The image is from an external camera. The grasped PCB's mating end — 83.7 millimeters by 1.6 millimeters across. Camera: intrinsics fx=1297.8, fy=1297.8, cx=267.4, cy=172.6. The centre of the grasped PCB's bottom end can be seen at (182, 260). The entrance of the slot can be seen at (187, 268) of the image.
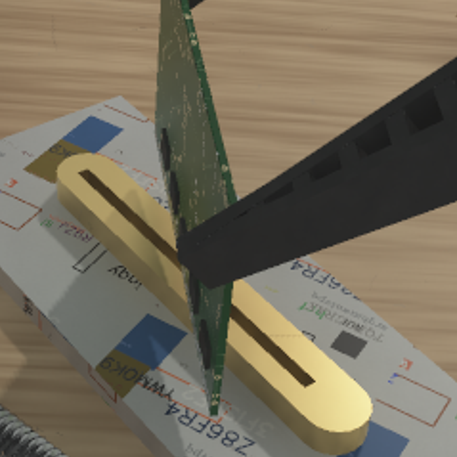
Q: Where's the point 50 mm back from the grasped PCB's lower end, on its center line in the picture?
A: (196, 88)
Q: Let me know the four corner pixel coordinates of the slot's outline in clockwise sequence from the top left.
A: (78, 174), (89, 169), (314, 379), (303, 386)
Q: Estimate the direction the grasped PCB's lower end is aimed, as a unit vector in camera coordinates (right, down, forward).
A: [-0.10, 0.72, 0.69]
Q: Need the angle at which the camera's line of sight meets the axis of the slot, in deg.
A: 47.7°
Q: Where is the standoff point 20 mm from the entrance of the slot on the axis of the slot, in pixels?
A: (191, 200)
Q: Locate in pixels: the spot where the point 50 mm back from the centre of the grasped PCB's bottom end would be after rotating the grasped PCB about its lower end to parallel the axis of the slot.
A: (195, 71)
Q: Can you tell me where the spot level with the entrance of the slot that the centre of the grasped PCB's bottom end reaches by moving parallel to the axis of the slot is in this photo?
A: (181, 277)
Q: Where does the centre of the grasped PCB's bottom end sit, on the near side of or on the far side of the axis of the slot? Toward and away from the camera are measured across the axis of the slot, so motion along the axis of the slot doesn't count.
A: Near side
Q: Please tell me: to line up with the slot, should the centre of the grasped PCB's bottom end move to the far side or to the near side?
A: Far side
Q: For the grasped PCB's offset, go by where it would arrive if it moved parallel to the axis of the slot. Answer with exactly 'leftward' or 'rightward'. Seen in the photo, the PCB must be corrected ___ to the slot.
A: rightward
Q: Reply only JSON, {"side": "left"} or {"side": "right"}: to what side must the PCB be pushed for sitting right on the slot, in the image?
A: {"side": "right"}
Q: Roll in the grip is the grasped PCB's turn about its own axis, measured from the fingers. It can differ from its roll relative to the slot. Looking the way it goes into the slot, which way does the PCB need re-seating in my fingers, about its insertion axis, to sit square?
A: Clockwise
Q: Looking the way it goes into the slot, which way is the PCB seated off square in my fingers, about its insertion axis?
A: Counterclockwise
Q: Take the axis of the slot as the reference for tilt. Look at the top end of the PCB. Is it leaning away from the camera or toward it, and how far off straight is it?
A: Toward the camera, 6.1 degrees
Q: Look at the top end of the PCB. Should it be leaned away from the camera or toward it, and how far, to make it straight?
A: Away from the camera, 6.1 degrees
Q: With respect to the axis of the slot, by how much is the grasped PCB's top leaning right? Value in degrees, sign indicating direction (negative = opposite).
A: +0.3
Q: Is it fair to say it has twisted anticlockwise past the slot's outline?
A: No
